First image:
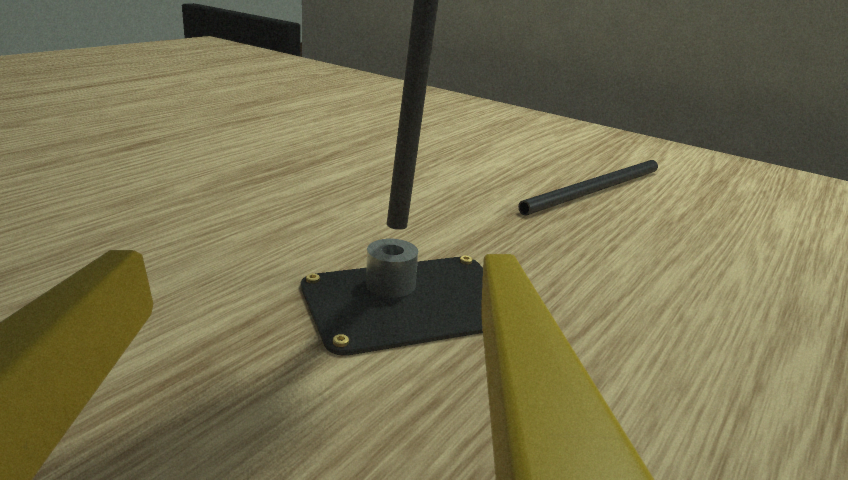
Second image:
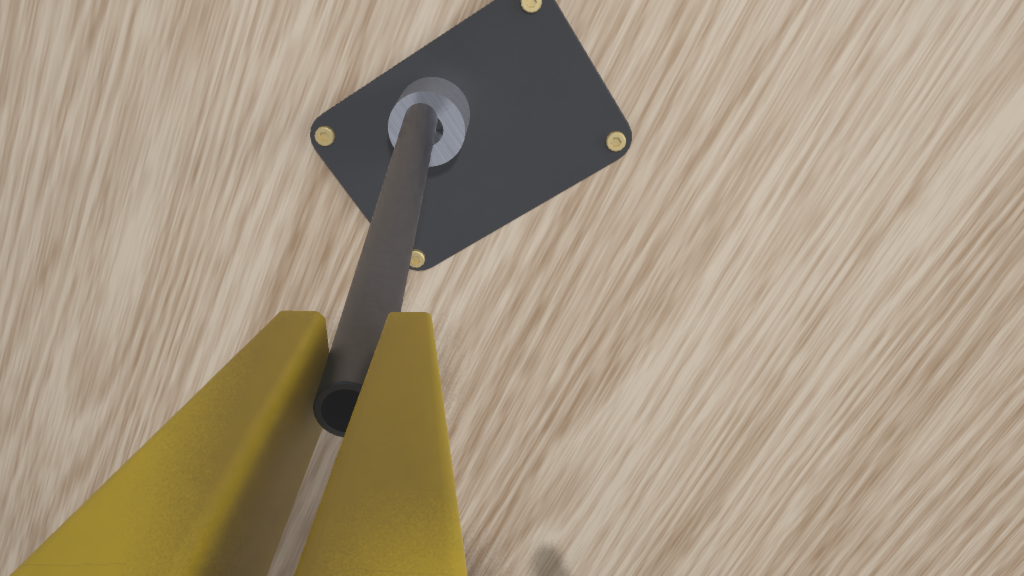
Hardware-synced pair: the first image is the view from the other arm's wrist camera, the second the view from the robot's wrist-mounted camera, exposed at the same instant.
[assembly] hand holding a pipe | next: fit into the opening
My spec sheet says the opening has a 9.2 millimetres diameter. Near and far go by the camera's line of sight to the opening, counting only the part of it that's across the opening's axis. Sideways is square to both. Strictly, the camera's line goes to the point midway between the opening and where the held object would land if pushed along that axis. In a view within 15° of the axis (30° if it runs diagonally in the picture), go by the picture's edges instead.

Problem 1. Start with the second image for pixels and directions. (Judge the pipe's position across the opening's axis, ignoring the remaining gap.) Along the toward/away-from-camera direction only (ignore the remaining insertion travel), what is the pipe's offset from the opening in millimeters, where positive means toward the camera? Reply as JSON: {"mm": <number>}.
{"mm": 4.8}
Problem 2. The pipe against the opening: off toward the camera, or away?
toward the camera
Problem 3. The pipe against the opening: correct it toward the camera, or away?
away
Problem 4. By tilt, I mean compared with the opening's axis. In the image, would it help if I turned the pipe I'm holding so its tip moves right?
Yes
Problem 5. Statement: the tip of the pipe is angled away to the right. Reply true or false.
false
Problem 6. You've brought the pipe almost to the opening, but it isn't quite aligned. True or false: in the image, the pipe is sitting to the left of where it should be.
True
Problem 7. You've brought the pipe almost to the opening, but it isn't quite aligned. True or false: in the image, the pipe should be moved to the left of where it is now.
False
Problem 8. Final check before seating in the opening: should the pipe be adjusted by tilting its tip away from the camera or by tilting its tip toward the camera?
It should be adjusted by tilting its tip 2° toward the camera.
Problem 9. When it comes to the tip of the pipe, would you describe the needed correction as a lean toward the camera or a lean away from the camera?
Toward
